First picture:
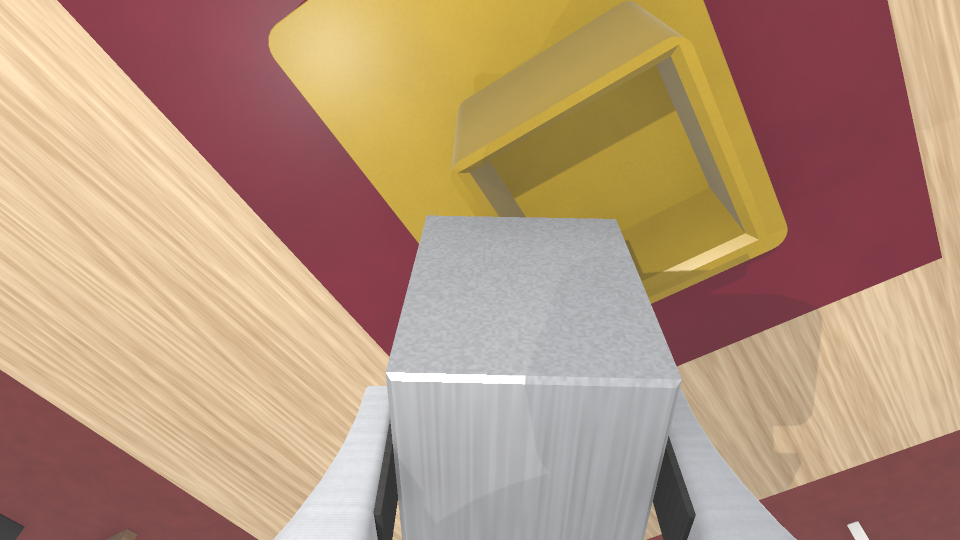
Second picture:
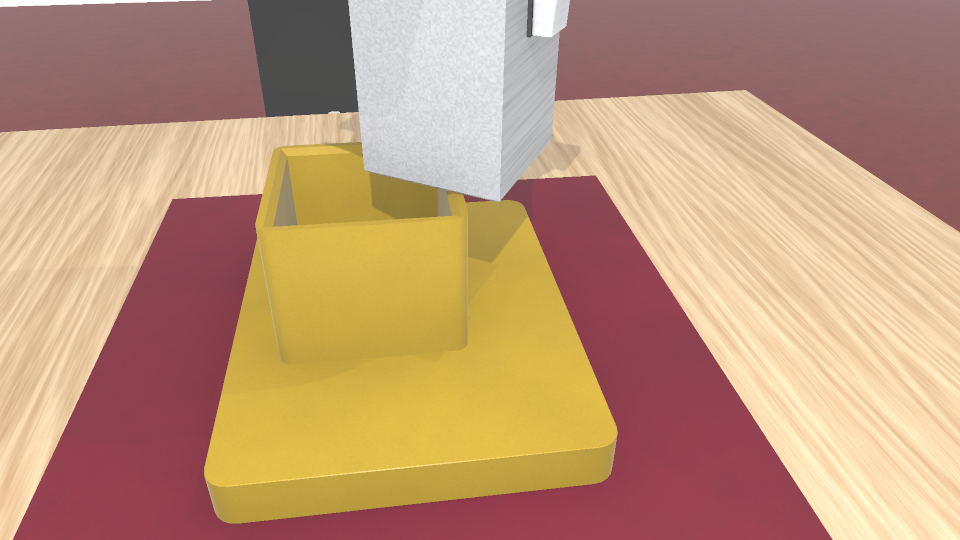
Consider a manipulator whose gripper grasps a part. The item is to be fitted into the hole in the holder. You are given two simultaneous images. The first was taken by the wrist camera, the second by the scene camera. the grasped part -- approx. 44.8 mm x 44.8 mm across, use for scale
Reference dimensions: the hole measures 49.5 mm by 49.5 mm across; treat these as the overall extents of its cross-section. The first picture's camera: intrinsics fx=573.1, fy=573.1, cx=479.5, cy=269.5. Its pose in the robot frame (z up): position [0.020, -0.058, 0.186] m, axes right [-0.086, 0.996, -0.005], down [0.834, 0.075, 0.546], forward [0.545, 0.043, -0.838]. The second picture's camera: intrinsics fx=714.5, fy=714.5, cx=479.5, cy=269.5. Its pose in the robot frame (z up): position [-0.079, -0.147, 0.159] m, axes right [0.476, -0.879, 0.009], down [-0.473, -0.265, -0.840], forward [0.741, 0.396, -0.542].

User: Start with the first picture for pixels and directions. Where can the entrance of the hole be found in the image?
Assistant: (613, 207)
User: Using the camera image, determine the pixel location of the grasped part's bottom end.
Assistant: (517, 294)
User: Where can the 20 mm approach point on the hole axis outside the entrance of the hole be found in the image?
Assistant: (631, 251)
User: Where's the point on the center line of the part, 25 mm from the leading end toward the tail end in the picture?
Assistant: (520, 356)
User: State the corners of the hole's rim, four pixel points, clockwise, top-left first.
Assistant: (469, 176), (673, 58), (748, 237), (567, 320)
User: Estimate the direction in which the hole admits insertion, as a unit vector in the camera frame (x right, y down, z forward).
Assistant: [0.00, -0.55, 0.84]
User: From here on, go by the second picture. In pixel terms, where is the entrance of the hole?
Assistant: (362, 179)
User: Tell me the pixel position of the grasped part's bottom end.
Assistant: (461, 156)
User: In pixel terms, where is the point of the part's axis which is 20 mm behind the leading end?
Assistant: (461, 96)
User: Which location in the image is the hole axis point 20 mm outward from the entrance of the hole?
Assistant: (357, 116)
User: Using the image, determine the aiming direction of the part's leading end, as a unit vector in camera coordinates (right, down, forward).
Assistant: [-0.01, 0.81, 0.59]
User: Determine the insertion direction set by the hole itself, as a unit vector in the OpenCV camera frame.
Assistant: [-0.01, 0.84, 0.54]
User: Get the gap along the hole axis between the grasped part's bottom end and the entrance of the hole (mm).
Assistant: 1.8
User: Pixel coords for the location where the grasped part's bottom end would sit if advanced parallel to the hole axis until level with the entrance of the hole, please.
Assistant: (461, 161)
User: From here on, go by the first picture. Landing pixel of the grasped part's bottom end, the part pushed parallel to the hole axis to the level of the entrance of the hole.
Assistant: (516, 290)
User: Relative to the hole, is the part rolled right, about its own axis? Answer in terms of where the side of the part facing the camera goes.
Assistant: Yes
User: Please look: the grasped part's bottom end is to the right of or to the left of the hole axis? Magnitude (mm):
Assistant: 27.6 mm left
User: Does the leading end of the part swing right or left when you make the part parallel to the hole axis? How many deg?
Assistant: 1° left
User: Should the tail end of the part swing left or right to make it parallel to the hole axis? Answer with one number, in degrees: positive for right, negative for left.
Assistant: 1
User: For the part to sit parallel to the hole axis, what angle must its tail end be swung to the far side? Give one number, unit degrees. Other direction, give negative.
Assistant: 3
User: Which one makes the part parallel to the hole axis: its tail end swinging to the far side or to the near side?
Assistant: Far side
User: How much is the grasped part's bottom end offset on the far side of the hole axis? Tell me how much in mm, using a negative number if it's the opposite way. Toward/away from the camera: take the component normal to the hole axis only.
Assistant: 17.7
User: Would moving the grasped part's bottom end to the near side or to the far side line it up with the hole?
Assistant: Near side
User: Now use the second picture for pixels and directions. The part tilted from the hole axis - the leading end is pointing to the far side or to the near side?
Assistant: Far side
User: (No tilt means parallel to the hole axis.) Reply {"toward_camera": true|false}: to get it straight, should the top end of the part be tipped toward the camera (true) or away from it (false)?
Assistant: {"toward_camera": false}
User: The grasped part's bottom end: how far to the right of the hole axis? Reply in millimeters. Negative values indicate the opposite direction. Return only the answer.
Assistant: 31.1
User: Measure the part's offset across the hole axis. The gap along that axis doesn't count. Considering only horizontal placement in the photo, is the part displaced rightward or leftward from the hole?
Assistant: It's displaced rightward.
